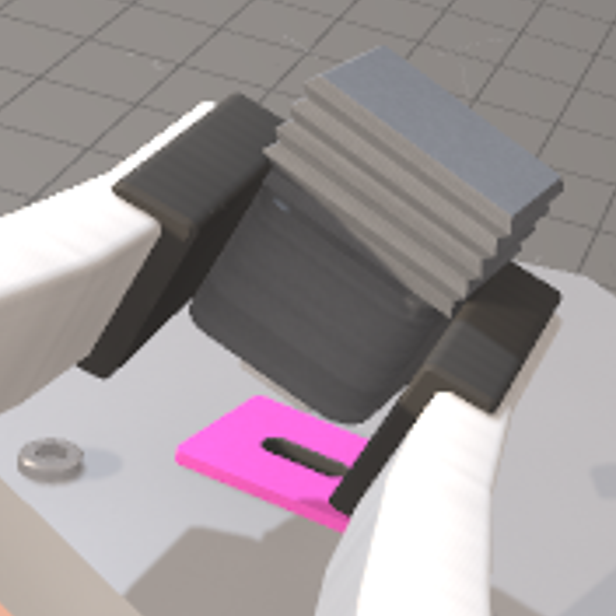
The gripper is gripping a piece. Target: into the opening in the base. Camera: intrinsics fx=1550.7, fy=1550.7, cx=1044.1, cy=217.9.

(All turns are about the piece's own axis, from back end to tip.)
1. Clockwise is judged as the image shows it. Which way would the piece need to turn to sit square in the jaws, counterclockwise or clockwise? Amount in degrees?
Counterclockwise, 8°
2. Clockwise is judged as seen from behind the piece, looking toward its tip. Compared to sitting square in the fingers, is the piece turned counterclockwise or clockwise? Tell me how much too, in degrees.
Clockwise, 8°
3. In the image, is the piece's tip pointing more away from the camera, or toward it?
Away
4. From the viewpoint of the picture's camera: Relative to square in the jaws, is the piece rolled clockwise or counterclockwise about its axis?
Clockwise
